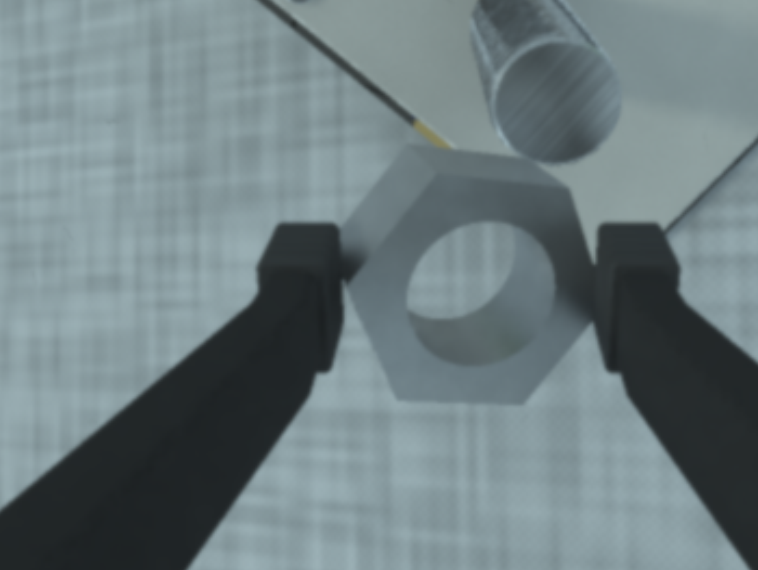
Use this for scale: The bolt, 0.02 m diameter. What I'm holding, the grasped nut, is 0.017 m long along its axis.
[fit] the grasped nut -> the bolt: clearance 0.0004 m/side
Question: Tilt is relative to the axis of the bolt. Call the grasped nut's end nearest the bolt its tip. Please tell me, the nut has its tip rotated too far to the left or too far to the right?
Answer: Too far to the left.
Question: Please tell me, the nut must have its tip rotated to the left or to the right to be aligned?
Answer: To the right.
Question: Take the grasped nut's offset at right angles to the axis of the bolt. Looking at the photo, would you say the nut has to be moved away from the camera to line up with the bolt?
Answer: No
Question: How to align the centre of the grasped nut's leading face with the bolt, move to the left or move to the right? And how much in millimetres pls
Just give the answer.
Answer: Right, 20.7 mm
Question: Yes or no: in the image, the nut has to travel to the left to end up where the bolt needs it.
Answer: No
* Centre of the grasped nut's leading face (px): (448,254)
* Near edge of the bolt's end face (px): (544,43)
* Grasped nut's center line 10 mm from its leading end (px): (467,277)
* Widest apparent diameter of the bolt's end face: 126 px
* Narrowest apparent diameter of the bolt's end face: 118 px
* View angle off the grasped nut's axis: 25°
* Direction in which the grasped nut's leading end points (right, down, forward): [-0.28, -0.32, 0.91]
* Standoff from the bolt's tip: 4.0 mm
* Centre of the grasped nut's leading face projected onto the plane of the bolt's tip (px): (448,243)
